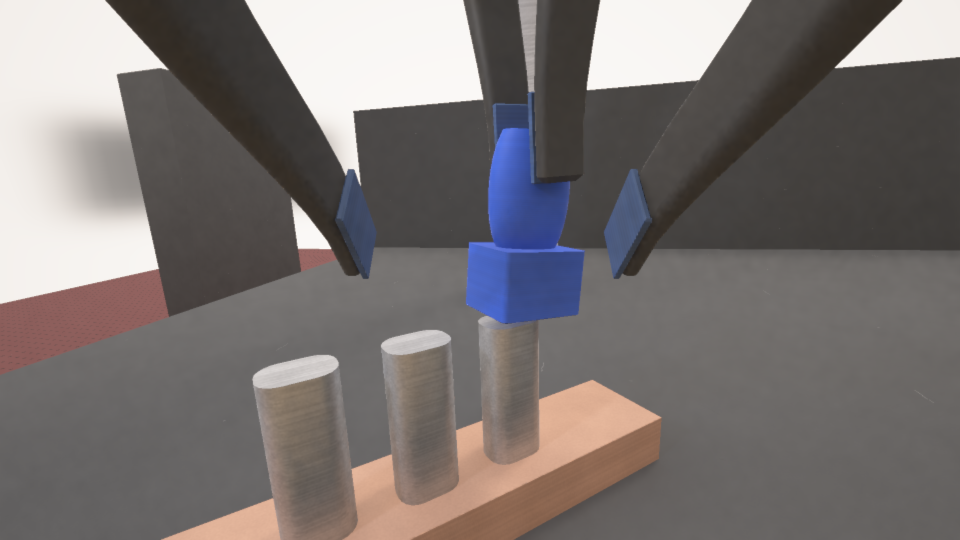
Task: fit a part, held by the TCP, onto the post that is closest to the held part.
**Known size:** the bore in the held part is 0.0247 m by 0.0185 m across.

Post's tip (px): (508, 319)
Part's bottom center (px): (521, 309)
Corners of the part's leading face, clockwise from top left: (463, 303), (534, 297), (580, 314), (503, 324)
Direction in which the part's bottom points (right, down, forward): [-0.06, 0.98, 0.17]
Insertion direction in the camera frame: [0.04, 0.97, 0.22]
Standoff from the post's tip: 5.2 mm
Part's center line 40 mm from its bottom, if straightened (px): (519, 199)
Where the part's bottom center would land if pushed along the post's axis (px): (521, 322)

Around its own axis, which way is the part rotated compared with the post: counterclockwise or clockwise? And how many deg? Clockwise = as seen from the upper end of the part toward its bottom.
0°

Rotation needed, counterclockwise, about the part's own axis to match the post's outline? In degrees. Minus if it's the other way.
0

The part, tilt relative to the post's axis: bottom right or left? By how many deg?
Left, 5°

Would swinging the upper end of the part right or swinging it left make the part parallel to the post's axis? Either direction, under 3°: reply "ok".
Left

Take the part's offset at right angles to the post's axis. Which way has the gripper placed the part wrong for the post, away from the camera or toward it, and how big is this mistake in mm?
Toward the camera, 3.5 mm.

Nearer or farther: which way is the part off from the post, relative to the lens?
Nearer

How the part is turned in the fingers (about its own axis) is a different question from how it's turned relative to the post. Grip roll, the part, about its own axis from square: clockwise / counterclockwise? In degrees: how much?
0°

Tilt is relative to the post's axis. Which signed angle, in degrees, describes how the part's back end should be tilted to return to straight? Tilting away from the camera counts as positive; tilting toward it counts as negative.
-3°

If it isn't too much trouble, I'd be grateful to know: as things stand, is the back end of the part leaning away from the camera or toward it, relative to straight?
Away

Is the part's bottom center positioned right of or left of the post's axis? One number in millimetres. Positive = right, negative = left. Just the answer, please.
4.8
